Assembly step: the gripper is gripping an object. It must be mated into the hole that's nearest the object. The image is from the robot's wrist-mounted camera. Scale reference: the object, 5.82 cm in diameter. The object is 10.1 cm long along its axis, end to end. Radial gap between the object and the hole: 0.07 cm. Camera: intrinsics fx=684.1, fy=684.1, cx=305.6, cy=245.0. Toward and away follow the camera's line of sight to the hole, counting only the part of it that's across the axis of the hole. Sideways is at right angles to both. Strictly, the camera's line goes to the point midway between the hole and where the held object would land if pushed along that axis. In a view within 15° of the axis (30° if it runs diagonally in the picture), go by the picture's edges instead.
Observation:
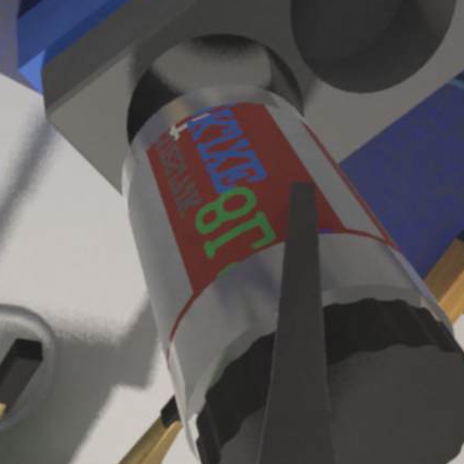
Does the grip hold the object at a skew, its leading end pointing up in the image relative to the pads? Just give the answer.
Yes
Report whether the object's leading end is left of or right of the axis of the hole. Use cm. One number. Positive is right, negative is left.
-0.70
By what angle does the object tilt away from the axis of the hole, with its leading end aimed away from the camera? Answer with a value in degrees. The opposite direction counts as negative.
-5
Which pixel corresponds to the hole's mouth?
(218, 124)
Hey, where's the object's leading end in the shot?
(221, 173)
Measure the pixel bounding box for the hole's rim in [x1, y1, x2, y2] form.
[126, 33, 303, 204]
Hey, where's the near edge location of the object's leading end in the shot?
(177, 101)
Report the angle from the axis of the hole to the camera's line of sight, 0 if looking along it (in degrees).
26
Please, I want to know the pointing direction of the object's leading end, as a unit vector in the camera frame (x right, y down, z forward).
[-0.34, -0.59, 0.73]
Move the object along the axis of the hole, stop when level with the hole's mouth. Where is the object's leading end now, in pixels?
(200, 135)
